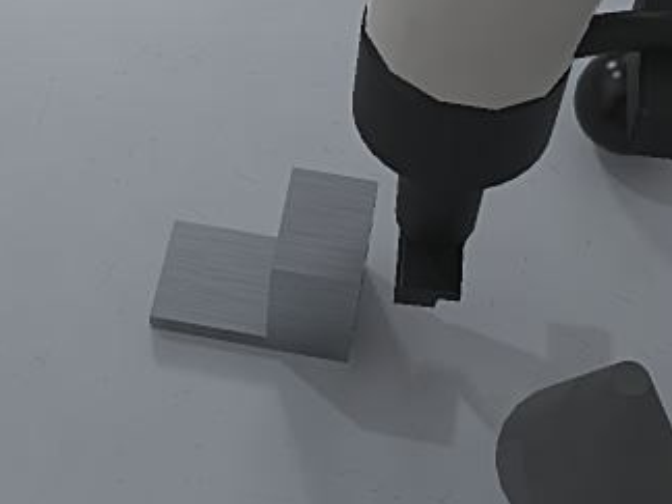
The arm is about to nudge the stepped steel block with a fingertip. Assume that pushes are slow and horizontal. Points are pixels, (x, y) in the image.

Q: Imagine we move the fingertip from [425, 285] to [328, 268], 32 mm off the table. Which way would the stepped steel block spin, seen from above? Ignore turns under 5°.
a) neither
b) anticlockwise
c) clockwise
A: a
